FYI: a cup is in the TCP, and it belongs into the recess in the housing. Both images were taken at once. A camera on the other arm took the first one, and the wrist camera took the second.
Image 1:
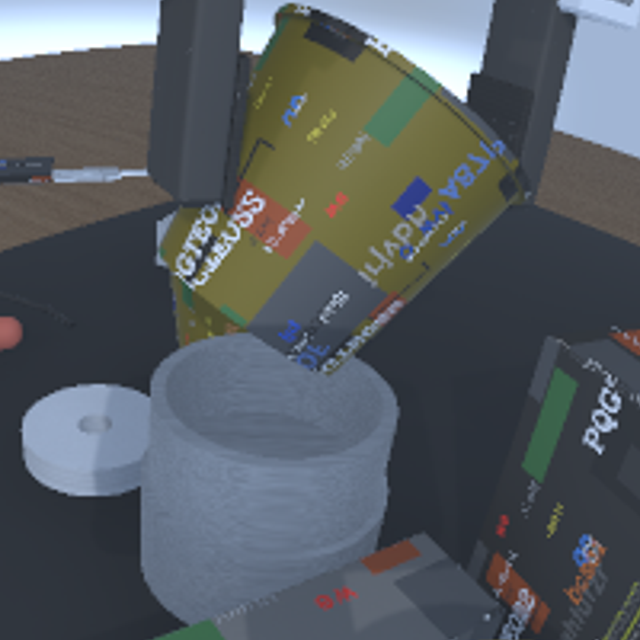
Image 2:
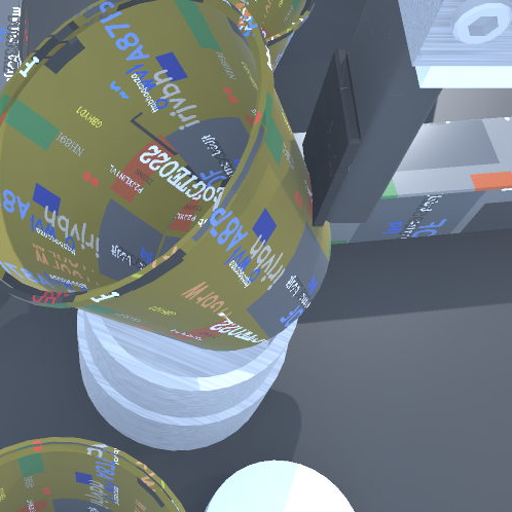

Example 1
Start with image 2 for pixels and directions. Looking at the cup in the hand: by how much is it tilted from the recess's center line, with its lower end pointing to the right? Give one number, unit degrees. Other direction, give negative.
+33

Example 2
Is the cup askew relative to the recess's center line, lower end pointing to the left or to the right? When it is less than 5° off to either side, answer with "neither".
Right

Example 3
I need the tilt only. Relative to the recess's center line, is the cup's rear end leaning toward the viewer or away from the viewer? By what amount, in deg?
12° toward

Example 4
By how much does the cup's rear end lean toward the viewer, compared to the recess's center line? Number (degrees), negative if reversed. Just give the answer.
+12

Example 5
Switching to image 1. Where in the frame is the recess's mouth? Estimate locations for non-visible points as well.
x=275, y=391

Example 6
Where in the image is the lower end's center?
x=246, y=309

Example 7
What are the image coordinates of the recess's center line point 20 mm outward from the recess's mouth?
x=285, y=306

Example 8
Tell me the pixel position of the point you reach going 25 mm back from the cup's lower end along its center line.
x=322, y=207

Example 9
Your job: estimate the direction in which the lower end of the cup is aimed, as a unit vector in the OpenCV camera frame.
[-0.59, 0.76, 0.26]

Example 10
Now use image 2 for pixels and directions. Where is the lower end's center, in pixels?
x=235, y=257

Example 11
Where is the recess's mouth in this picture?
x=191, y=285

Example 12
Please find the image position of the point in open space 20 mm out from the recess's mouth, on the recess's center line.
x=201, y=244

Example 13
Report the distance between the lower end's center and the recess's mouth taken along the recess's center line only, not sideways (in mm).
19

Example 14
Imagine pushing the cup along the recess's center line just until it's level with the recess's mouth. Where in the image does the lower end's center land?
x=222, y=295

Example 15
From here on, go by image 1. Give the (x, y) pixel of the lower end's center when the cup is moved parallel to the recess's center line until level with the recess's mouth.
x=238, y=391

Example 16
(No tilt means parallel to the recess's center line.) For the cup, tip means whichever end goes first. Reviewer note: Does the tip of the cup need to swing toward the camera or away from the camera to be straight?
The tip needs to swing 18° away from the camera.

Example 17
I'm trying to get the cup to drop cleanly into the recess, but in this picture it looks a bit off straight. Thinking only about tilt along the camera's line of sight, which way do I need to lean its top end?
Toward the camera

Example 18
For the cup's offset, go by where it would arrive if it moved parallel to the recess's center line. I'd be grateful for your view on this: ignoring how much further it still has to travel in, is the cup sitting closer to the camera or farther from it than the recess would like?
closer

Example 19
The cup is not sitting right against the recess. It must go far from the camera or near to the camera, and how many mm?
Far from the camera, by 1 mm.
